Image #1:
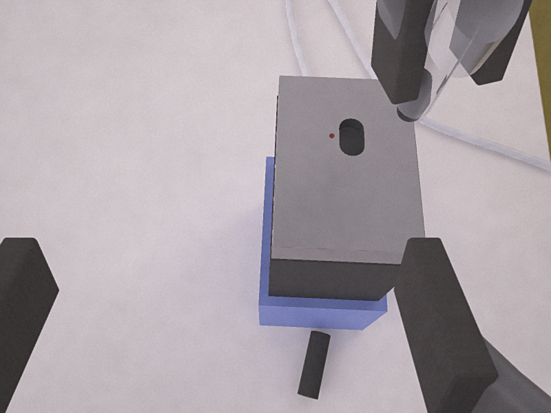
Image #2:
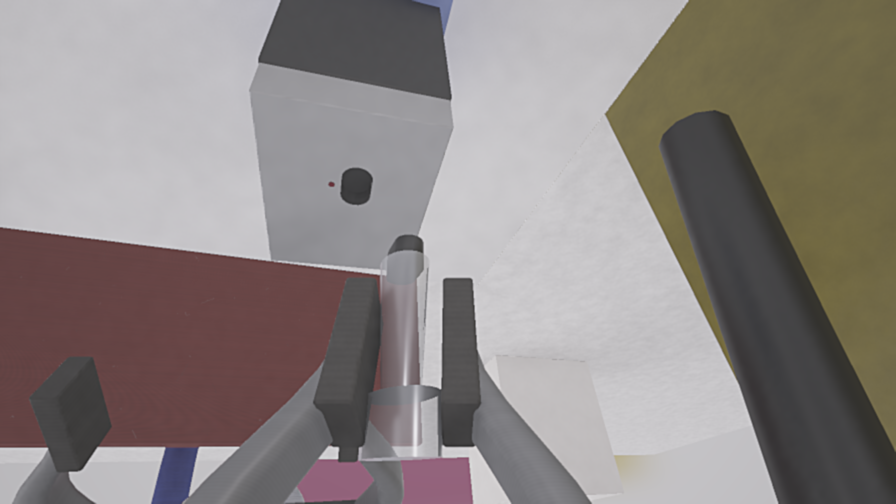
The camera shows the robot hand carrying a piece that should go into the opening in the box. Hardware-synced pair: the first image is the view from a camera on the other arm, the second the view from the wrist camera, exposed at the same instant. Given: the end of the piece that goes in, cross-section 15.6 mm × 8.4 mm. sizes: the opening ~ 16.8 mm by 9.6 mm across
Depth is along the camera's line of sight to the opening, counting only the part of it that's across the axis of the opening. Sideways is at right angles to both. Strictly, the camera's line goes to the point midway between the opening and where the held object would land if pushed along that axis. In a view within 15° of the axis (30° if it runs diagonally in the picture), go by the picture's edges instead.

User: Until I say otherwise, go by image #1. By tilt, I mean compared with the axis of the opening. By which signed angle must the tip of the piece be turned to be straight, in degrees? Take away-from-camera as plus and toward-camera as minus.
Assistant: -8.5°
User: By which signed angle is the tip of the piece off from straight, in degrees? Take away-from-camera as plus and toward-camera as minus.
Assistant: +8.5°
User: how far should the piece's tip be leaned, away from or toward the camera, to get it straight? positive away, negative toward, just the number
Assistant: -8.5°
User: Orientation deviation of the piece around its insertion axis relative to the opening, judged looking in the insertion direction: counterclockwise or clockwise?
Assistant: clockwise
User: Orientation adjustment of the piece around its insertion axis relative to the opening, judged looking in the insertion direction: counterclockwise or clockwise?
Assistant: counterclockwise
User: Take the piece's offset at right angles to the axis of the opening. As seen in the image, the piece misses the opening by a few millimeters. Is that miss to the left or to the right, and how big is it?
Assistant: To the right, 14 mm
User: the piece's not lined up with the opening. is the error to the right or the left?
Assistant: to the right
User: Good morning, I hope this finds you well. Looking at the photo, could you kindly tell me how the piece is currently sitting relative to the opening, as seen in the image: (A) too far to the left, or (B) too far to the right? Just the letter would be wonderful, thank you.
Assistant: B
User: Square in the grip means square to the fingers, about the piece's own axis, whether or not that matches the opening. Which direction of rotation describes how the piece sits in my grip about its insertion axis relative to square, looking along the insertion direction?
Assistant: Clockwise
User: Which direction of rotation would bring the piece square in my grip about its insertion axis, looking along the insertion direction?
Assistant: Counterclockwise
